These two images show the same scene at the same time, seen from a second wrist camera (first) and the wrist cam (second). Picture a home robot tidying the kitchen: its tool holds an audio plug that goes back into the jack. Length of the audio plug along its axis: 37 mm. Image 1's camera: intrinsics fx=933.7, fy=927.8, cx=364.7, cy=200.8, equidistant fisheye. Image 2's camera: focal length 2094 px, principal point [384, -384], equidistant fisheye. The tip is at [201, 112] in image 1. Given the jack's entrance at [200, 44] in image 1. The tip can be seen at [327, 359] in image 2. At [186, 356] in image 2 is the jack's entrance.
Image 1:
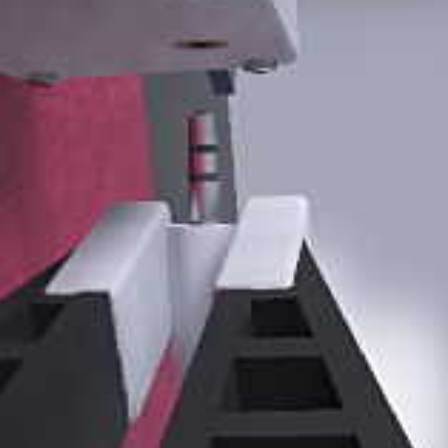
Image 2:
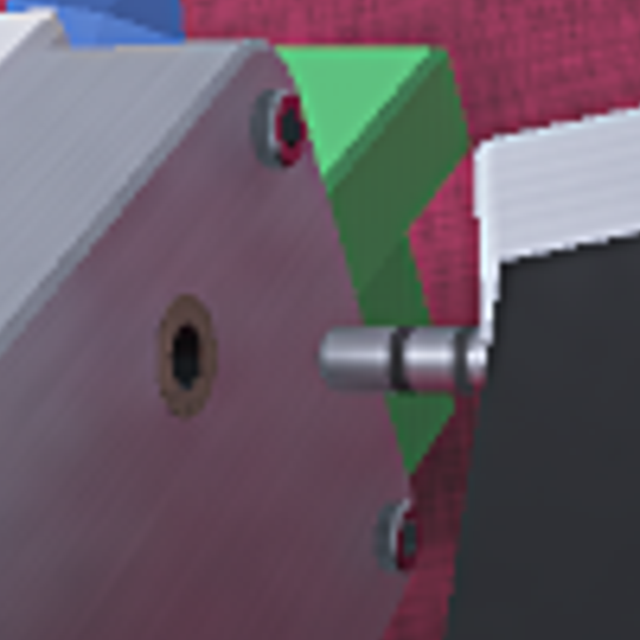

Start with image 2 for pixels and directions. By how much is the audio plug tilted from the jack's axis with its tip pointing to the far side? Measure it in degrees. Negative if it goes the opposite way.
0
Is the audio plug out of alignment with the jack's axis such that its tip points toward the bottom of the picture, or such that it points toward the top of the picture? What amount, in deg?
0 degrees
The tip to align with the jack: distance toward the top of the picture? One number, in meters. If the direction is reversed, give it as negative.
0.0001
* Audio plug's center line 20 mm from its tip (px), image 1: [207, 273]
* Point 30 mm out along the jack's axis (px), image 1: [207, 285]
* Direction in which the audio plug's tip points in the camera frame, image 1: [-0.04, -1.00, 0.00]
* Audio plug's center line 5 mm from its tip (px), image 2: [414, 360]
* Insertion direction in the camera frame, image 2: [-0.92, 0.13, 0.37]
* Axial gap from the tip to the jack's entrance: 0.0085 m
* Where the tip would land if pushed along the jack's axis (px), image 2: [186, 357]
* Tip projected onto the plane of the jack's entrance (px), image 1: [200, 44]
